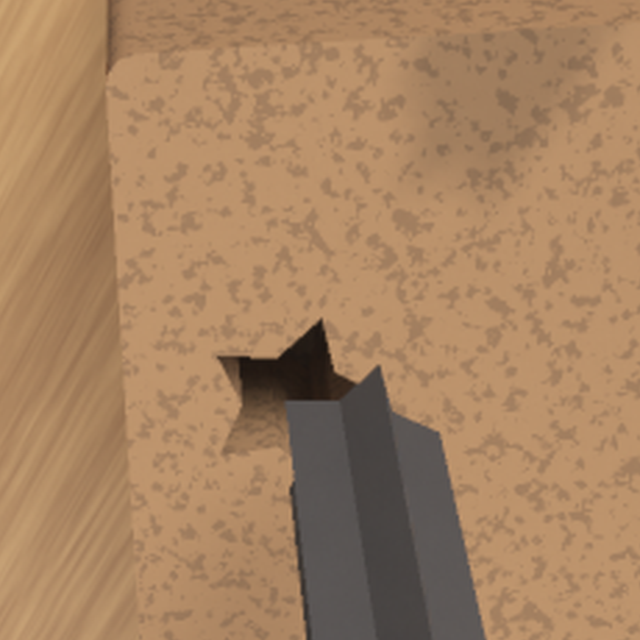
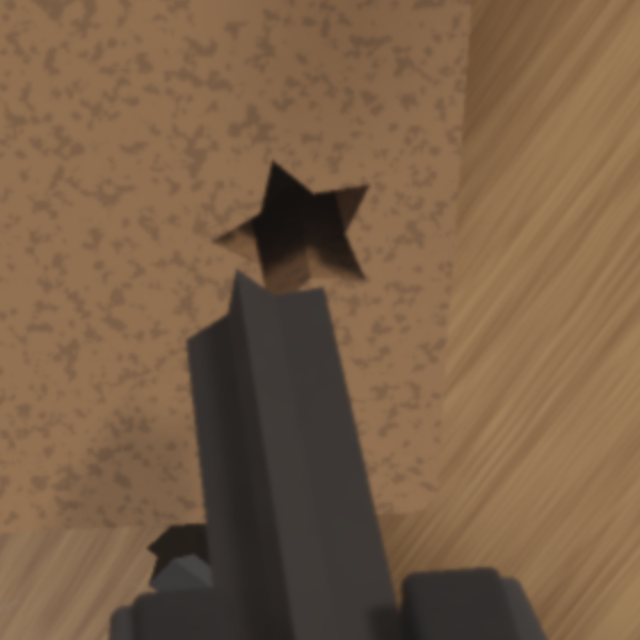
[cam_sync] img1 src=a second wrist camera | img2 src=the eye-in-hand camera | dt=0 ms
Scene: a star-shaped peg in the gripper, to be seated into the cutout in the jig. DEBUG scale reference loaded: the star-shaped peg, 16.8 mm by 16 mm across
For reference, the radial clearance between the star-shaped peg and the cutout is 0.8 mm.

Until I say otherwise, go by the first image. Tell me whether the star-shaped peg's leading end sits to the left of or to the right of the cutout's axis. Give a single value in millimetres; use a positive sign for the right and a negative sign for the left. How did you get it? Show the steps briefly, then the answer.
Tip at (355, 439), cutout at (293, 402)
Gap along the axis ≈ 17.0 mm
Pushed straight in, it lands at (343, 367)
Its miss has a component of 54.7 px to the right
Scale that way ≈ 9.06 px/mm
Offset = 54.7 / 9.06 = 6.0 mm
So: 6.0
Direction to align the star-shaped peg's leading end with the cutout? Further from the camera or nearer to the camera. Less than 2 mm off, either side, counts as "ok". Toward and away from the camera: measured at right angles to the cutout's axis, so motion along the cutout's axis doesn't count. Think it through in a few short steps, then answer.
The first image: tip at (355, 439), cutout at (293, 402)
The second image: tip at (262, 333), cutout at (298, 236)
Let g be the gap along the axis, d the offset away from the first image's camera, and s the offset to the right in the first image
s ≈ 6.0 mm
In the first image it looks 4.7 mm out along the axis: 0.45 g + 0.89 d - 0.02 s = 4.7
In the second image it looks 9.5 mm out along the axis: 0.42 g - 0.9 d - 0.08 s = 9.5
Solving: g = 17.0 mm, d = -3.2 mm
So: further
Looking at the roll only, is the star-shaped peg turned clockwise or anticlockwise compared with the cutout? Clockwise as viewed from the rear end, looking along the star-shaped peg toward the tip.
anticlockwise
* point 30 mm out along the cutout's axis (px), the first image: (309, 536)
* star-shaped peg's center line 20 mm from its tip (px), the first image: (370, 534)
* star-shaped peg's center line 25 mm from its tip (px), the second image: (280, 441)
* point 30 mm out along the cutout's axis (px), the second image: (323, 353)
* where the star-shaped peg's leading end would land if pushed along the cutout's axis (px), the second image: (251, 269)
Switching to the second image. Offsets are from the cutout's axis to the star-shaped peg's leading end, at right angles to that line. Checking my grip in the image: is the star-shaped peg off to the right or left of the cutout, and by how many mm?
Left, 6.2 mm
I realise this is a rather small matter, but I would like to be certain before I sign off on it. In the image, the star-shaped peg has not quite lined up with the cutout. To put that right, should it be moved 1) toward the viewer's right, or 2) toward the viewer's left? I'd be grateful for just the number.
1
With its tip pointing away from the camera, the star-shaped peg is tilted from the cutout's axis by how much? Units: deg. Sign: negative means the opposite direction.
0
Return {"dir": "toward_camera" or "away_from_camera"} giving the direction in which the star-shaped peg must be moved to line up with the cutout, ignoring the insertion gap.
{"dir": "toward_camera"}
